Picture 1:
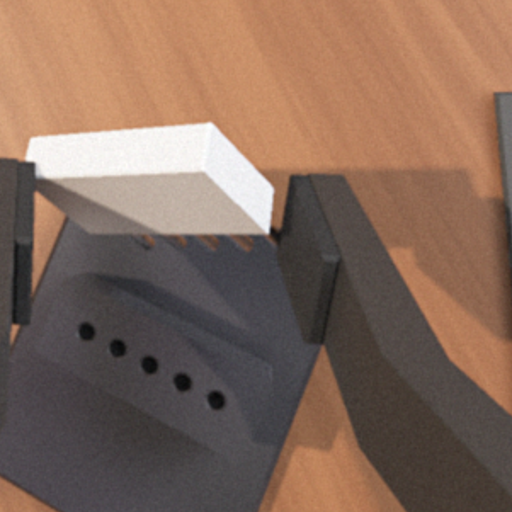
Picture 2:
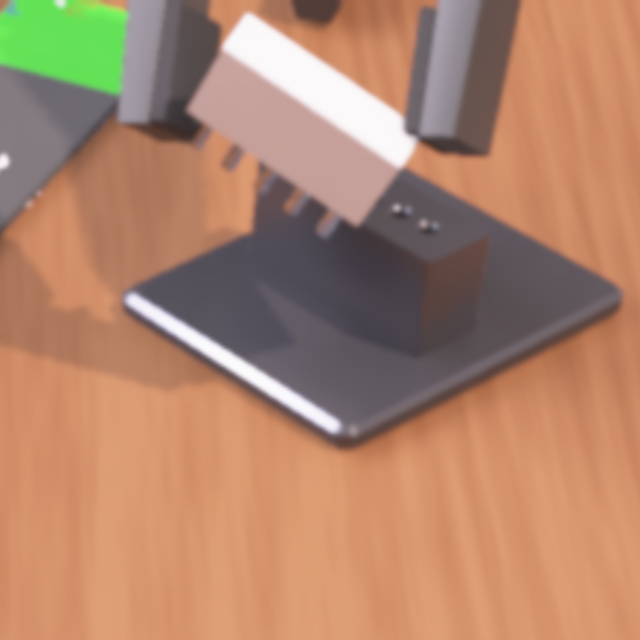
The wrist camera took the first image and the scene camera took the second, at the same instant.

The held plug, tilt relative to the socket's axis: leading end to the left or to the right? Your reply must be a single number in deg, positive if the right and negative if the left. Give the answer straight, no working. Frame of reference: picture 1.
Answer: +22
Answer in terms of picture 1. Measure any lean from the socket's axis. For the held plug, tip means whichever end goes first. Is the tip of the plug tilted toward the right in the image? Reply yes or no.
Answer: yes
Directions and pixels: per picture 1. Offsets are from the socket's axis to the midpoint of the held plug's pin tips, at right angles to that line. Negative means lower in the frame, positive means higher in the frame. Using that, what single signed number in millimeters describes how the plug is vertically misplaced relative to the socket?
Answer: +17.5 mm
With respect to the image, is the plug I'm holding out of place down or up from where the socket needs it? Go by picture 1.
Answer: up
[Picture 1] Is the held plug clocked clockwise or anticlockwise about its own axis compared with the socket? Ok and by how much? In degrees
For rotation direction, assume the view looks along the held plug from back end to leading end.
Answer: 20 degrees anticlockwise
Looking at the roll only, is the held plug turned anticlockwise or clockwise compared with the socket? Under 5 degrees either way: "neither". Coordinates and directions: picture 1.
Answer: anticlockwise
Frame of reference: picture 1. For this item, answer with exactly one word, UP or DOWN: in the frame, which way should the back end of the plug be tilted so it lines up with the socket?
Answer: DOWN
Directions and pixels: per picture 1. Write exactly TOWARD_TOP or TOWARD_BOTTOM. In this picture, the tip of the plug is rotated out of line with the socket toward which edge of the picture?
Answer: TOWARD_BOTTOM
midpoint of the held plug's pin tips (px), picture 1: (212, 244)
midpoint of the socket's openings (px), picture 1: (149, 365)
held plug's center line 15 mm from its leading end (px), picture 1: (159, 197)
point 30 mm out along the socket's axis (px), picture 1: (119, 403)
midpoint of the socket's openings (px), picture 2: (372, 196)
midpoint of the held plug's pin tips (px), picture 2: (260, 186)
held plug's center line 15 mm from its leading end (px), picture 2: (294, 135)
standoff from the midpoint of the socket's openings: 8.2 mm
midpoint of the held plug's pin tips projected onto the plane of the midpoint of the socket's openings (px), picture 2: (254, 240)
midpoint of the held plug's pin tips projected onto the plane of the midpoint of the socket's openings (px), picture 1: (215, 242)
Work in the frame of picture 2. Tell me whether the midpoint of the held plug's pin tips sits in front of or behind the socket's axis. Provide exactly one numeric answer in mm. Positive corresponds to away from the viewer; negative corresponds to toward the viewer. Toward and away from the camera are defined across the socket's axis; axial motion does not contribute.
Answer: -13.9
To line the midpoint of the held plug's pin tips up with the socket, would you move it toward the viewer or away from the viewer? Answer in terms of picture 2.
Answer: away
